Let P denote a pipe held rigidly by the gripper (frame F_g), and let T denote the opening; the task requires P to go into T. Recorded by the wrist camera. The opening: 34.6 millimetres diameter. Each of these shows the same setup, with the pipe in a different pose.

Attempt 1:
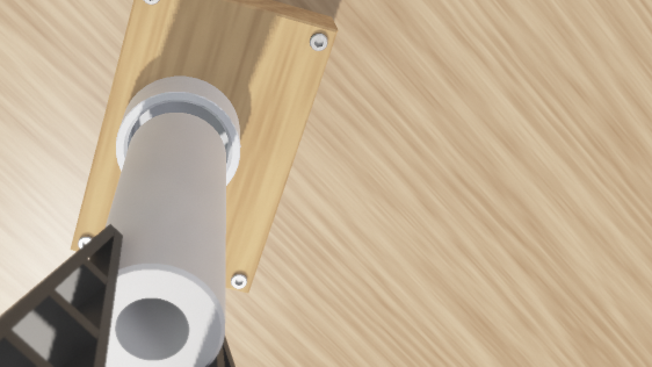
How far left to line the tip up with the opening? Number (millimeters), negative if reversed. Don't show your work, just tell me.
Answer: 0.0

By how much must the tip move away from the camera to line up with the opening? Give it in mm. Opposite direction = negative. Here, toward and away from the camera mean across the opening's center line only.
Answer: 0.0

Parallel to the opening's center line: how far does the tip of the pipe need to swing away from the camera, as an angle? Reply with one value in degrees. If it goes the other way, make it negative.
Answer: 0
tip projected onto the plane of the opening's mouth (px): [178, 150]
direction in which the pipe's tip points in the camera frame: [-0.01, -0.32, 0.95]

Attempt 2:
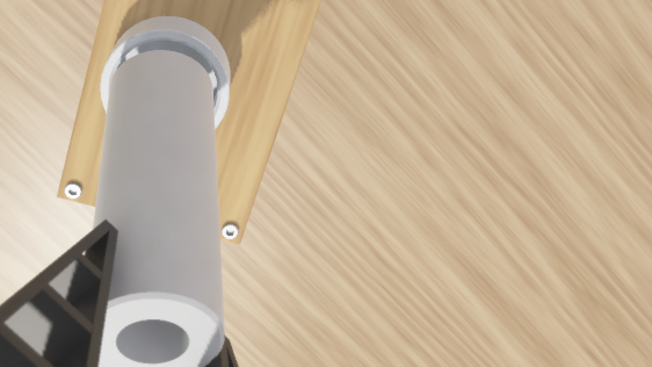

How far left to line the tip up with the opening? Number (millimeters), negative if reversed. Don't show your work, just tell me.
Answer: -1.0

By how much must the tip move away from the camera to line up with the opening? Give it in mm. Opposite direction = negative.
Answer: 2.4

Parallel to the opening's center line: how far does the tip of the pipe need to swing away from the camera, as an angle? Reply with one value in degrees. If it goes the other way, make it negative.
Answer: 15
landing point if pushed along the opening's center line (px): [163, 84]
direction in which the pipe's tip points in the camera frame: [-0.05, -0.60, 0.80]

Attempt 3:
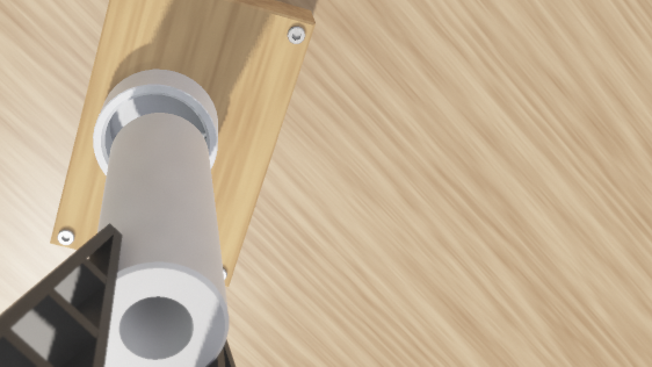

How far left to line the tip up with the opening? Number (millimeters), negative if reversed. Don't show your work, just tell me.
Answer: 2.4

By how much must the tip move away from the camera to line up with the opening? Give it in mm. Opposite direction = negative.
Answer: -1.8

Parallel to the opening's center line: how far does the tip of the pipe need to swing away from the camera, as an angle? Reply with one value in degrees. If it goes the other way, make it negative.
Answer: -1
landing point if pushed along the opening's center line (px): [161, 149]
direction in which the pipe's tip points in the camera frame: [-0.08, -0.31, 0.95]

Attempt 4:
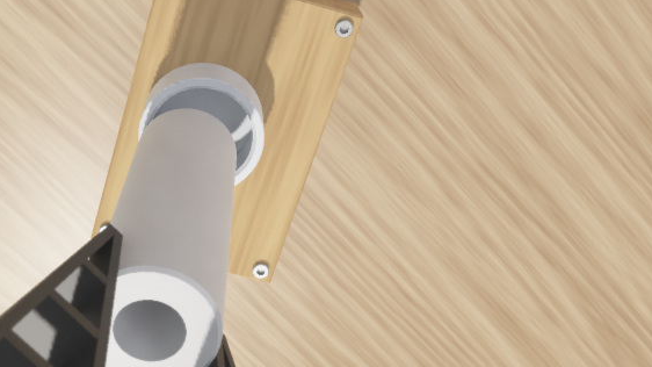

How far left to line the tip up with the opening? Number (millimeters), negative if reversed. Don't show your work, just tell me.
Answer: -4.0

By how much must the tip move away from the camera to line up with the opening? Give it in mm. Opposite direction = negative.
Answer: -4.3

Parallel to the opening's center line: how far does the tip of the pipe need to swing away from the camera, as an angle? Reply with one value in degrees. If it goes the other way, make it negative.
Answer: 1
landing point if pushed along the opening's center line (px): [187, 148]
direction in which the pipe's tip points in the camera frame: [0.03, -0.34, 0.94]

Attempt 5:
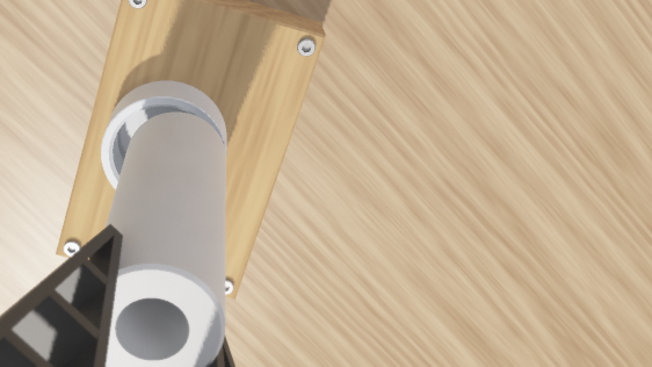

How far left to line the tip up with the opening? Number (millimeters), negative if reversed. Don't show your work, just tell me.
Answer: 4.4

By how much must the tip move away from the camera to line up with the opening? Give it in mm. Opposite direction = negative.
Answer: 1.7

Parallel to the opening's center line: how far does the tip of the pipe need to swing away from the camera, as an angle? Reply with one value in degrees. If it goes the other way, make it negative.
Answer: 0
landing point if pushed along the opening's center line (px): [177, 153]
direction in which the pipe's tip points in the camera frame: [-0.01, -0.32, 0.95]

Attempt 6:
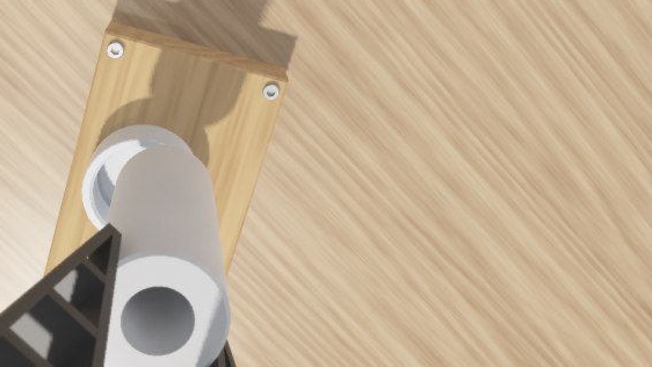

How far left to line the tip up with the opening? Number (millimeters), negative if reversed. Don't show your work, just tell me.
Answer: 8.0

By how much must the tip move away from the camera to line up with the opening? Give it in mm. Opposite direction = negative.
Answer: 11.3

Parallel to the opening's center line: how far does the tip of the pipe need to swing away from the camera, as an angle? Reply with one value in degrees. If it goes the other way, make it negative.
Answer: -6
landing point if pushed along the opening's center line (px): [167, 169]
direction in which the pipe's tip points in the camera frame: [-0.08, -0.17, 0.98]

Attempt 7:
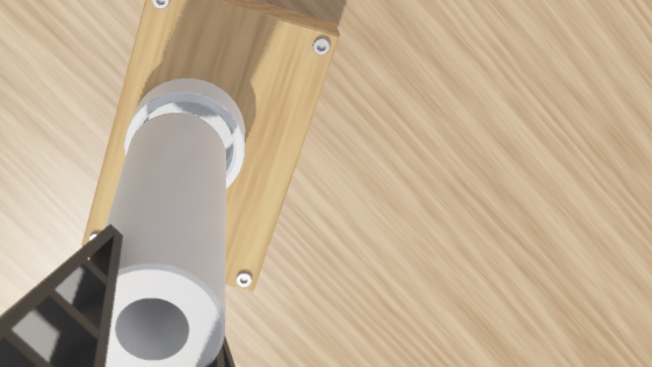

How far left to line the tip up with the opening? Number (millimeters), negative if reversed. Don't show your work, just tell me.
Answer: -1.8

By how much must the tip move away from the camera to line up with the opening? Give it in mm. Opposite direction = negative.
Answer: 3.2

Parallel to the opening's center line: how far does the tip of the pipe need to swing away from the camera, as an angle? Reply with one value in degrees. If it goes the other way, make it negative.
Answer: 1
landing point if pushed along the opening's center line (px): [181, 139]
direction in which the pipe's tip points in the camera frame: [-0.01, -0.32, 0.95]

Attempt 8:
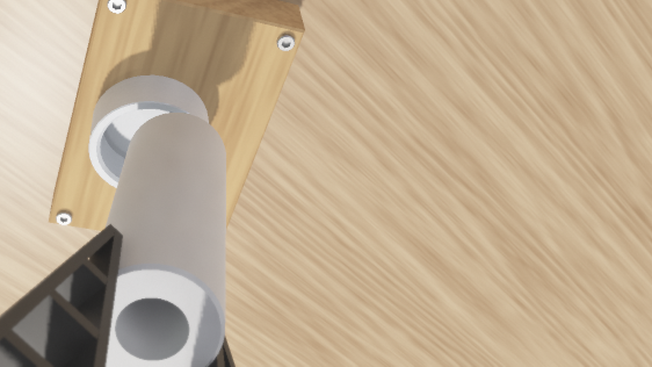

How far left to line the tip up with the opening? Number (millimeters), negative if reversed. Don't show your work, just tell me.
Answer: 9.3

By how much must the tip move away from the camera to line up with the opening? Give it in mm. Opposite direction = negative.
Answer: 8.1

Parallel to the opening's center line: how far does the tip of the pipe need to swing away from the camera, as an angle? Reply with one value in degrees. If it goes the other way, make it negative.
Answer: -15
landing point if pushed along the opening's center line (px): [176, 133]
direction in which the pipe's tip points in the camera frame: [-0.01, -0.32, 0.95]
